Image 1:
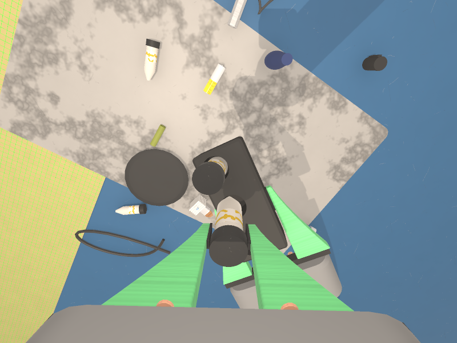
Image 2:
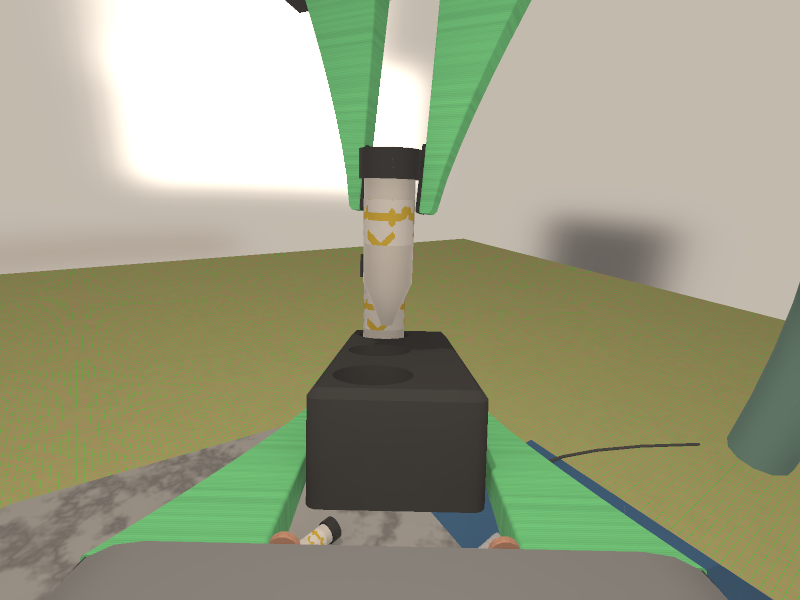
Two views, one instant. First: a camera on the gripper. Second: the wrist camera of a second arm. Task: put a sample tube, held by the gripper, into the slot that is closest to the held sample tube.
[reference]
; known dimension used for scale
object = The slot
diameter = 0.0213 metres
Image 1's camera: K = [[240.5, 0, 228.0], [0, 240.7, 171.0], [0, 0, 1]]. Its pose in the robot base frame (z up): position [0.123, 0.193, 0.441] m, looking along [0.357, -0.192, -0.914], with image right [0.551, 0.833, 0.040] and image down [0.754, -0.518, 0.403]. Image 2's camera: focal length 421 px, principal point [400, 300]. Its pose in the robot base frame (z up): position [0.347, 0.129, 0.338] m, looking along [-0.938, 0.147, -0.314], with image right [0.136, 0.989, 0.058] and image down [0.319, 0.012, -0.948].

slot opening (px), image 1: [233, 207]
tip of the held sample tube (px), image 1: [229, 198]
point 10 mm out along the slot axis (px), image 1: [232, 211]
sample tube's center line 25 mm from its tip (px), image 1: [229, 216]
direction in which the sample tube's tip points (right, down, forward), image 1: [0.01, -0.36, 0.93]
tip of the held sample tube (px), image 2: [386, 323]
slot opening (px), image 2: [379, 349]
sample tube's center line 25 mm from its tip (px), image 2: [388, 255]
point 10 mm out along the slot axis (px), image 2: [380, 320]
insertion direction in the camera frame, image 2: [-0.02, 1.00, 0.07]
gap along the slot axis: 7.8 mm
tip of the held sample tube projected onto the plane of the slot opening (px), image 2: [386, 344]
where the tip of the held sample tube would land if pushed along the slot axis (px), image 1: [230, 195]
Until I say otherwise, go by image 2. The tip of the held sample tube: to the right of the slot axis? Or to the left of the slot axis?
right
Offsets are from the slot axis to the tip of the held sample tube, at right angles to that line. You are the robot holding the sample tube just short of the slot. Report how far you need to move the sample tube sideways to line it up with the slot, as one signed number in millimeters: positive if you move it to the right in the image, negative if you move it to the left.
-2.2 mm
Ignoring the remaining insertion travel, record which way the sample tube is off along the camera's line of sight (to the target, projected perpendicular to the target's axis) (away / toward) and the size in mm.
Away, 9.6 mm
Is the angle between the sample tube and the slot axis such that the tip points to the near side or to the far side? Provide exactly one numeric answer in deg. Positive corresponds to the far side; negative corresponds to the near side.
10.5
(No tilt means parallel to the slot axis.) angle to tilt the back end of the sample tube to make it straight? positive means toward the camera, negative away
-10.5°
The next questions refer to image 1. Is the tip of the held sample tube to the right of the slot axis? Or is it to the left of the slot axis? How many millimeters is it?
4.6 mm left
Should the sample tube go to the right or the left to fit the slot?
It should go to the right.
